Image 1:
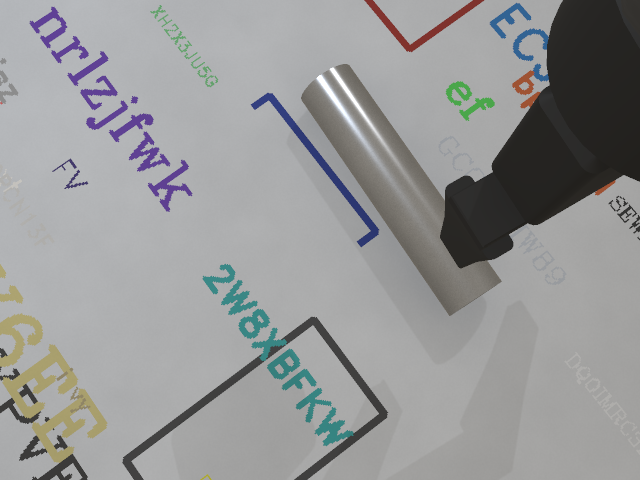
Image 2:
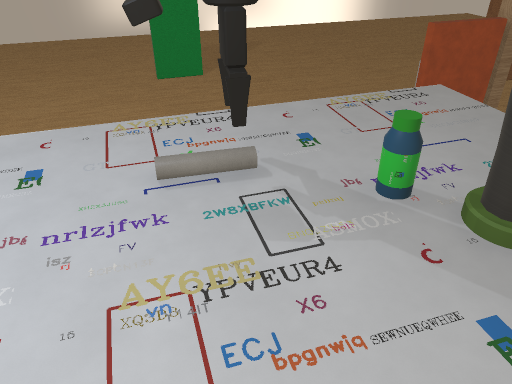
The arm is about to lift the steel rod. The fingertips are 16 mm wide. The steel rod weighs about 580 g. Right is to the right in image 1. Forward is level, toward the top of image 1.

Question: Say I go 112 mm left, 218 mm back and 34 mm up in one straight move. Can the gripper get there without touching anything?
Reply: Yes
